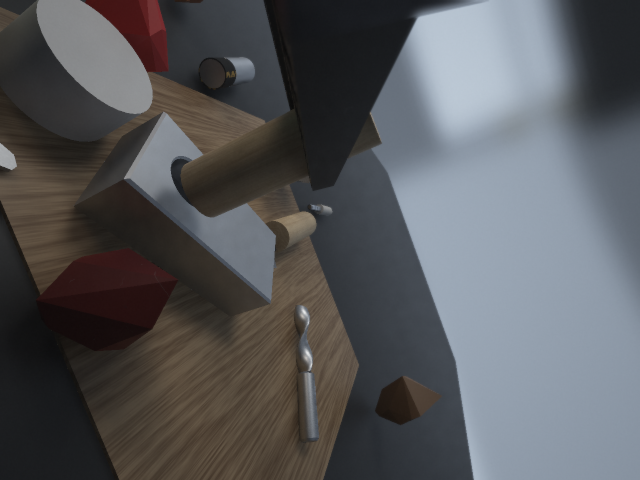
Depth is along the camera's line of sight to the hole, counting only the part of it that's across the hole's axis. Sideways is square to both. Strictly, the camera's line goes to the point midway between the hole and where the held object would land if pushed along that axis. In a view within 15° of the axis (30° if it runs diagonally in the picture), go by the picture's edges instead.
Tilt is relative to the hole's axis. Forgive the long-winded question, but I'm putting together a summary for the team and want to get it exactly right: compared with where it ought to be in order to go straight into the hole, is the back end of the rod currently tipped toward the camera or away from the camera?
Away
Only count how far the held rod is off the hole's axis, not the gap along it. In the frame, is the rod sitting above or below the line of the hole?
Below
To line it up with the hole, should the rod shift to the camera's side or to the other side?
the other side
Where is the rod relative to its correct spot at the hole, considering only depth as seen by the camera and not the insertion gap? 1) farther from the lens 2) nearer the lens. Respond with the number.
2
